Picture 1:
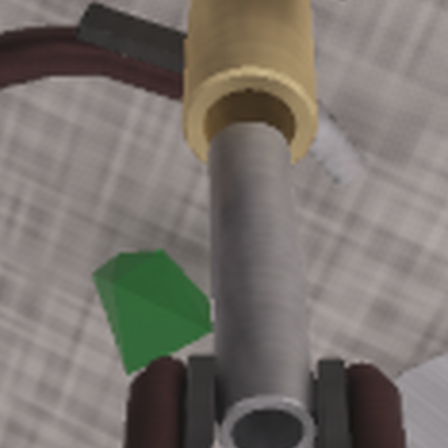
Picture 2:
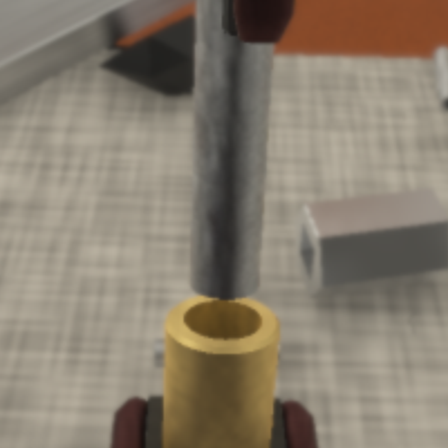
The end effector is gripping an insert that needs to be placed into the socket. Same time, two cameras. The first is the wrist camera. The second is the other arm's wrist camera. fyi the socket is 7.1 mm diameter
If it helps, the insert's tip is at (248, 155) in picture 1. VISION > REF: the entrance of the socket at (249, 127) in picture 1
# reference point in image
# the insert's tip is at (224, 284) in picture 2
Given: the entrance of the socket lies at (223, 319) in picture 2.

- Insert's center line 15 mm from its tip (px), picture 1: (258, 295)
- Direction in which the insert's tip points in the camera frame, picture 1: [-0.06, -0.62, 0.78]
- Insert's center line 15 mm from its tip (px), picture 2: (231, 115)
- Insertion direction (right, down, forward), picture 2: [-0.05, 0.90, 0.44]
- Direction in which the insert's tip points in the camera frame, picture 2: [-0.04, 0.92, 0.40]
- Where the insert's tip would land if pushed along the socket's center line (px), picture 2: (222, 319)
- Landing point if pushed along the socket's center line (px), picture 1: (248, 126)
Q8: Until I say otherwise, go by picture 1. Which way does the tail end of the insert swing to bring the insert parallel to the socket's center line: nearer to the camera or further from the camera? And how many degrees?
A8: 0°
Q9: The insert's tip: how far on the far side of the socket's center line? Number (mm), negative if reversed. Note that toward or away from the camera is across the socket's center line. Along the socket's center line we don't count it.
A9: 0
